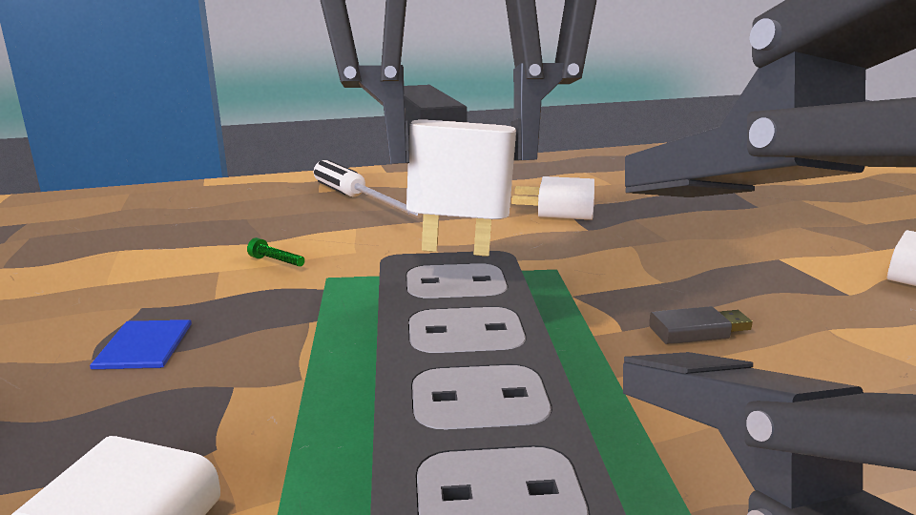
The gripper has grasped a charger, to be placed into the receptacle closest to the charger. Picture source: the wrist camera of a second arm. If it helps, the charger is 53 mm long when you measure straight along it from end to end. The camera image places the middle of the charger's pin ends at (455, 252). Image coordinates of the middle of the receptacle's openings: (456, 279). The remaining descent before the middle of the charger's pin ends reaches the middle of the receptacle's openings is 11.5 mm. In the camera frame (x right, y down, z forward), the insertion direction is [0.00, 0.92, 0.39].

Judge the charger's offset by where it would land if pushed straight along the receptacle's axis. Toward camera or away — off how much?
2.2 mm away from the camera.

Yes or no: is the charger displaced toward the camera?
No

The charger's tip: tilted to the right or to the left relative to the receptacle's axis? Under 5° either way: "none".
none

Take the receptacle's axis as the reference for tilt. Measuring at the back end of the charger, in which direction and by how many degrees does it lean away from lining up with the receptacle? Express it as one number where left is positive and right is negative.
-3.5°

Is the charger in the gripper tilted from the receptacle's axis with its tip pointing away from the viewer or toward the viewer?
Toward

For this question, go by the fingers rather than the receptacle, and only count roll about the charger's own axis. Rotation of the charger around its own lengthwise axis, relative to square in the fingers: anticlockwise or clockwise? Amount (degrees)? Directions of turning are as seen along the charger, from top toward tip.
9.6° clockwise

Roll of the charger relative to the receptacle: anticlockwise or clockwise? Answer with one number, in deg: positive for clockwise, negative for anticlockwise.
9.7

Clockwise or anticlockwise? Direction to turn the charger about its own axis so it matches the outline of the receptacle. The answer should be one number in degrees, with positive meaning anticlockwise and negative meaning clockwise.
9.7

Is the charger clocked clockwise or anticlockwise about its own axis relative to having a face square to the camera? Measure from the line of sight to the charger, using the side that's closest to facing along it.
Clockwise
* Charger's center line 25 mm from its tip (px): (459, 194)
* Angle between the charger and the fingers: 11.9°
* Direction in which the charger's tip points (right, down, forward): [-0.06, 0.95, 0.31]
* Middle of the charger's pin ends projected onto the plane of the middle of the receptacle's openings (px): (455, 277)
